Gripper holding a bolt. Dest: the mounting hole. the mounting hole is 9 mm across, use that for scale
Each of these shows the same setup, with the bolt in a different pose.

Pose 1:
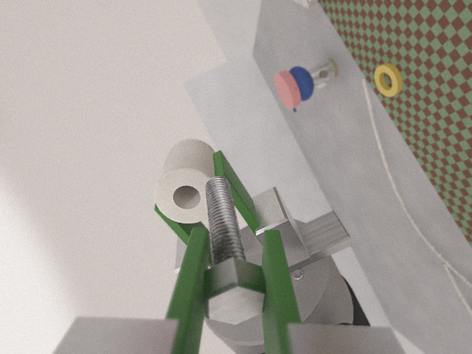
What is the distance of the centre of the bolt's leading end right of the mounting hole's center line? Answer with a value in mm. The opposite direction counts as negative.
9.5
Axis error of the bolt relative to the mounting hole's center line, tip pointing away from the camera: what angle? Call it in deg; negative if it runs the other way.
-6

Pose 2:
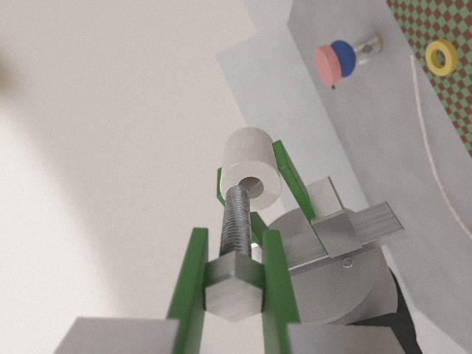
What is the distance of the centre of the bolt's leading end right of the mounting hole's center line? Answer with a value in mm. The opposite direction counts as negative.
-4.4
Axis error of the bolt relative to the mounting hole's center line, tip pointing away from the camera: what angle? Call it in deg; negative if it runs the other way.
6

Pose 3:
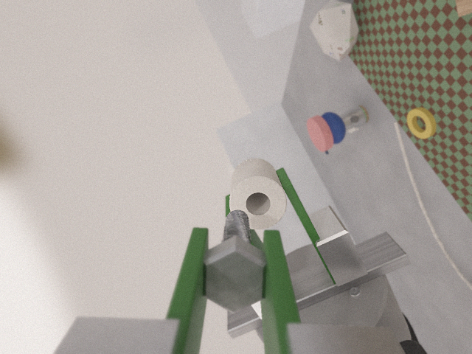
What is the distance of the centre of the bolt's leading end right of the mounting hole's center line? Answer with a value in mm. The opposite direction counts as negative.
-7.5
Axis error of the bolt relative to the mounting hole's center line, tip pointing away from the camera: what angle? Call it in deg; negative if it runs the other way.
9

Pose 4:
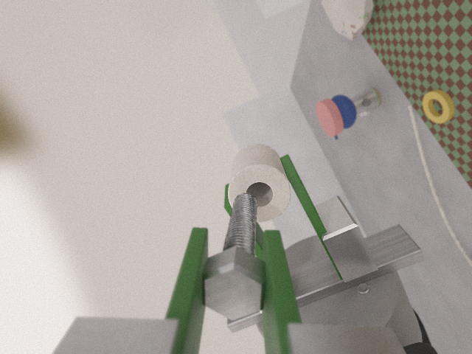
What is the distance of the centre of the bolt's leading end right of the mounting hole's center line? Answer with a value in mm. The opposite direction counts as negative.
-4.6

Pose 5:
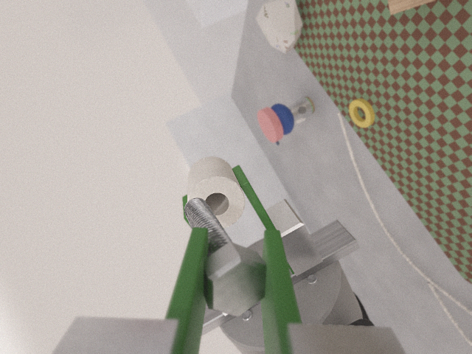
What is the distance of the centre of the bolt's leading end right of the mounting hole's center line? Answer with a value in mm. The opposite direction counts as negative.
-7.3
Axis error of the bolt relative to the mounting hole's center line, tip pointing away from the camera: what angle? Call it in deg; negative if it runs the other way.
0

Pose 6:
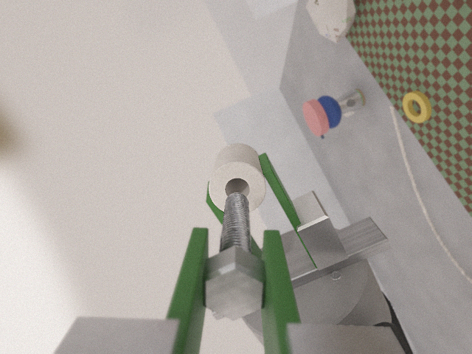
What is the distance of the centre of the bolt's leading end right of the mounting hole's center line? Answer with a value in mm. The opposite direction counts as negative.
0.0
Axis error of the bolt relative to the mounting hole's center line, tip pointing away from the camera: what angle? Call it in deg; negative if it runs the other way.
0

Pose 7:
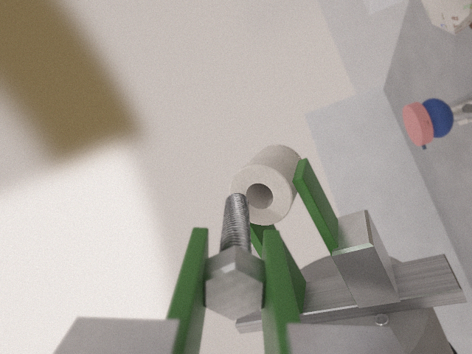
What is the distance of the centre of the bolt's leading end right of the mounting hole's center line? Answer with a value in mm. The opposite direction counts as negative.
-7.2
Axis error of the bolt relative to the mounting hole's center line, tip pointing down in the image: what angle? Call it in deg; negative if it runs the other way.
0

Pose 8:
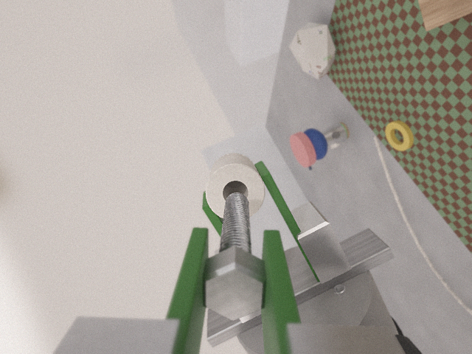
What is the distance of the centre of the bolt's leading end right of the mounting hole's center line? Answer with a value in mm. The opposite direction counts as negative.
0.1
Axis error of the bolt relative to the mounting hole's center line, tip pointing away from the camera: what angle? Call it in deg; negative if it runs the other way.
-8
